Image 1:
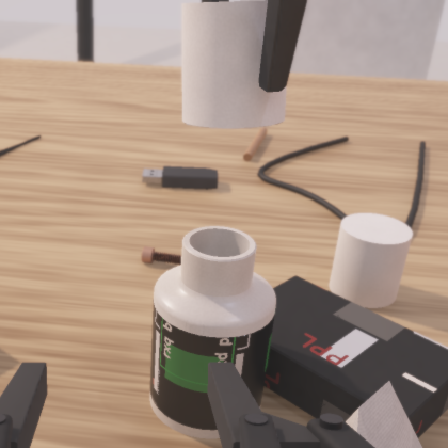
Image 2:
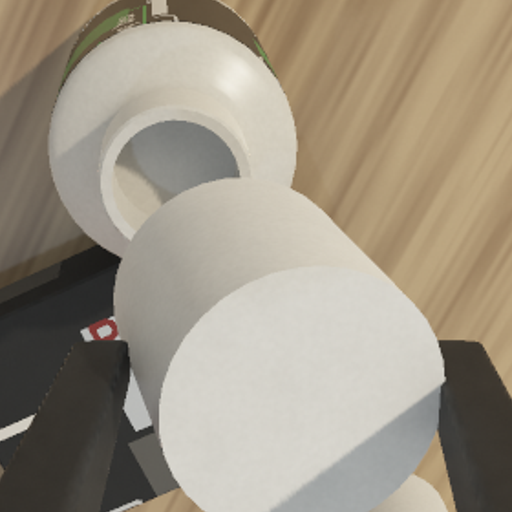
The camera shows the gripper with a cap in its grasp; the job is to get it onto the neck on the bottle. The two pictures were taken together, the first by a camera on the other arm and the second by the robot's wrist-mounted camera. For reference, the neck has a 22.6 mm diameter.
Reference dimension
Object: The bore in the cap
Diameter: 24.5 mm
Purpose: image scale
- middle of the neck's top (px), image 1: (219, 242)
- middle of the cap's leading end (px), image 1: (233, 120)
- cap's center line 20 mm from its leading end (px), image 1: (234, 47)
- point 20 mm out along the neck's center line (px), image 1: (225, 181)
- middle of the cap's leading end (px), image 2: (234, 295)
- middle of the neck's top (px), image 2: (176, 184)
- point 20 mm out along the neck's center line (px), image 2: (179, 225)
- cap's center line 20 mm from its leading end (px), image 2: (275, 360)
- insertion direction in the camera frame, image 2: [-0.09, -0.42, 0.90]
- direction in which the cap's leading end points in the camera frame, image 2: [-0.25, -0.41, 0.88]
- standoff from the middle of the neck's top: 36.2 mm
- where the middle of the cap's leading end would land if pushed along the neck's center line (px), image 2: (218, 208)
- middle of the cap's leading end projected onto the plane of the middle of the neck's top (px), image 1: (222, 231)
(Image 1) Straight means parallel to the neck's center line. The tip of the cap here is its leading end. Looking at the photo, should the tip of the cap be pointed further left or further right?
It should be pointed further left.
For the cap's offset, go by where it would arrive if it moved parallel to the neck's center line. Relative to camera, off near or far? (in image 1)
Far
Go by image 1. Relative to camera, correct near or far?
Near
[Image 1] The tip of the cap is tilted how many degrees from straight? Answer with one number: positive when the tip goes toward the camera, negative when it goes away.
+8.1°
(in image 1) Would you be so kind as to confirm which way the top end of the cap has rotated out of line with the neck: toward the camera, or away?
Away
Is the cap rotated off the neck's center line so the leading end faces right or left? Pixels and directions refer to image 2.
left
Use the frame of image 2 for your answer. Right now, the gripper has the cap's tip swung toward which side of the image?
Left
